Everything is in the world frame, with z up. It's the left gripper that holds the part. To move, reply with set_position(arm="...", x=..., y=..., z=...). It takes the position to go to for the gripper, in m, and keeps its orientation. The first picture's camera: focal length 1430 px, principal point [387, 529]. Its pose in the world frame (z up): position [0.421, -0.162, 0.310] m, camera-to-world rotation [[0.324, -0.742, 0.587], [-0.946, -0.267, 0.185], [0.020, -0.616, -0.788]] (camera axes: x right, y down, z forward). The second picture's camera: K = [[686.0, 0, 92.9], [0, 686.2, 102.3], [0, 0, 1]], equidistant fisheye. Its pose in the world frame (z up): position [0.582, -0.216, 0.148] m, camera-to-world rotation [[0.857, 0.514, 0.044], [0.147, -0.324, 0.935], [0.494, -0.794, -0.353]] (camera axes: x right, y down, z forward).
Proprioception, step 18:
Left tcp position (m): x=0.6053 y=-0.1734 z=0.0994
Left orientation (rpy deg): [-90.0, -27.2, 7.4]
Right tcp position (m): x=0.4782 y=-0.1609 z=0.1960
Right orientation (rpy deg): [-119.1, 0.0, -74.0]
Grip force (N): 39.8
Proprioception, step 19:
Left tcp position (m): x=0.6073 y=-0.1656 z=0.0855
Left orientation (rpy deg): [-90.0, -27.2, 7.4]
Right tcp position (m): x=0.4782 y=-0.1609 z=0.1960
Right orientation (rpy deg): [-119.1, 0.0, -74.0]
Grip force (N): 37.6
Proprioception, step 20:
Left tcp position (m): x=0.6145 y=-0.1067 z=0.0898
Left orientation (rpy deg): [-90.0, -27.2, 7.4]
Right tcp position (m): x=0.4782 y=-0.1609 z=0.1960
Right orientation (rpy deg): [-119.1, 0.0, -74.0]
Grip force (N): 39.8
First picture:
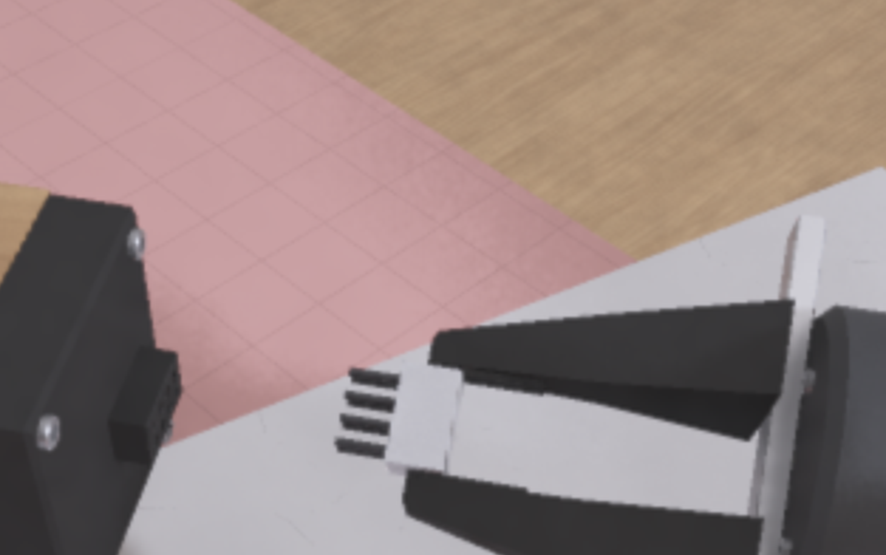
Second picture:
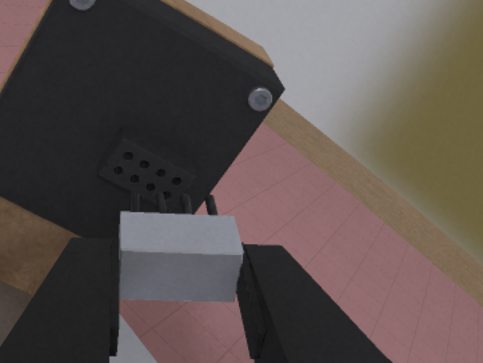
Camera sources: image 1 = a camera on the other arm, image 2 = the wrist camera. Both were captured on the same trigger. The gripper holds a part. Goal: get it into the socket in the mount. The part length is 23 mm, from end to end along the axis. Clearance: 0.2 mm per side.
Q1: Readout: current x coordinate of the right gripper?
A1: 0.4782
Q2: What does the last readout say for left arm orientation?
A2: [-90.0, -27.2, 7.4]
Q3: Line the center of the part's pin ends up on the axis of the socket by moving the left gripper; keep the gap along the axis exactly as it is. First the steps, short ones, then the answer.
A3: Now at x=0.6145 y=-0.1067 z=0.0898
Move by x=0.0054 y=0.0007 z=-0.0152
x: 0.6145 + 0.0054 = 0.6199
y: -0.1067 + 0.0007 = -0.1060
z: 0.0898 - 0.0152 = 0.0746
Answer: set_position(arm="left", x=0.6199, y=-0.1060, z=0.0746)
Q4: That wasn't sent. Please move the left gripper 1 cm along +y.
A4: set_position(arm="left", x=0.6145, y=-0.0967, z=0.0898)
